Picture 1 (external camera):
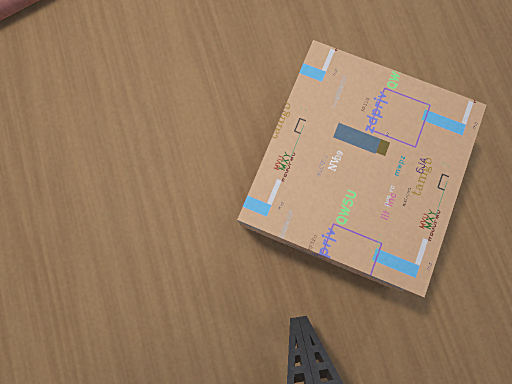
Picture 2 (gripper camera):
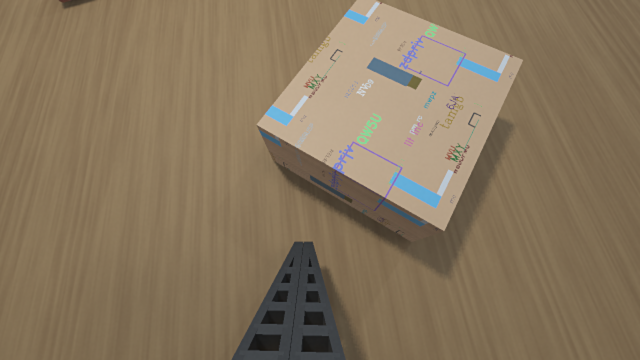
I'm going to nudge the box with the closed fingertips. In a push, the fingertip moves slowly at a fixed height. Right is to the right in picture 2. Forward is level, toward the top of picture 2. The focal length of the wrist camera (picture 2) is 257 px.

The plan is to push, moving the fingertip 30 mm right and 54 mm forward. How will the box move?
It slides along with almost no turn.
